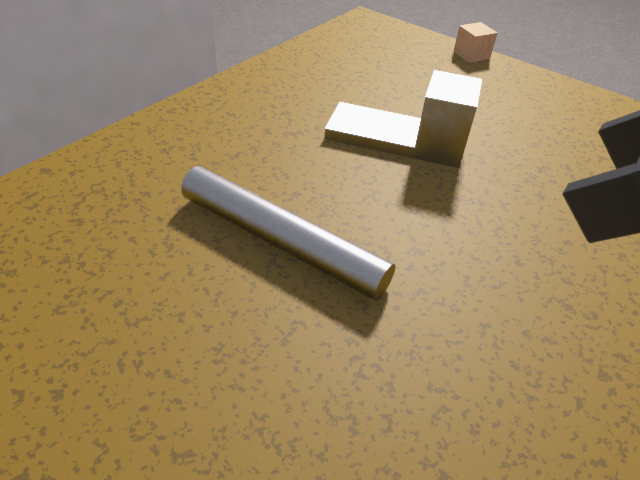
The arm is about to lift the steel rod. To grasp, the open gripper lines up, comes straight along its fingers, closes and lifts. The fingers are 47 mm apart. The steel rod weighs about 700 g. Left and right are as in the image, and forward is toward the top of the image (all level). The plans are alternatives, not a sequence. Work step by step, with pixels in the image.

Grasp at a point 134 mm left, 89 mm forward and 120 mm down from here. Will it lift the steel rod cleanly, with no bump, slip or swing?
Open fingertips: (256, 250) and (298, 213)
Their height above the table: 18 mm
Way in: clear.
The fingers overlap it by 23 mm from their tips.
Width at the pads: 26 mm
Once gripped, the pads press on it head-on.
Weight: about 700 g
Center of mass: (281, 228)
The pads can hold that.
Answer: Yes.

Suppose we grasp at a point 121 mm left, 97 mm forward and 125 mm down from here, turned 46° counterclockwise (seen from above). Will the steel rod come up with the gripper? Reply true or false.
Open fingertips: (292, 207) and (304, 253)
Their height above the table: 14 mm
Way in: a finger hits the steel rod at (346, 242).
Answer: false

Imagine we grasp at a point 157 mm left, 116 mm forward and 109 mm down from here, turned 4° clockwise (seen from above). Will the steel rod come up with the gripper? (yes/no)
Open fingertips: (224, 207) and (271, 176)
Their height above the table: 30 mm
Way in: clear.
The fingers overlap it by 7 mm from their tips.
They meet a corner or a slope.
That's too steep for friction to hold.
Answer: no

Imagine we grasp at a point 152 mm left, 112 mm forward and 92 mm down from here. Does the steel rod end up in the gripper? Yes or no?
Open fingertips: (230, 194) and (275, 160)
Their height above the table: 46 mm
Way in: clear.
Between the pads: nothing. They close 17 mm to the side of it.
Answer: No

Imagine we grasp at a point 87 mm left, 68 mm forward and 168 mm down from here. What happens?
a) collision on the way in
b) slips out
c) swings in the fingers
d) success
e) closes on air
Open fingertips: (324, 323) and (359, 282)
Their height above the table: -29 mm
Way in: a finger hits the table at (421, 283).
Answer: a

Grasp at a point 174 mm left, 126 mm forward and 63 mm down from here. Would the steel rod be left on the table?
Open fingertips: (194, 140) and (243, 110)
Their height above the table: 76 mm
Way in: clear.
Between the pads: nothing. They close 59 mm to the side of it.
Answer: Yes
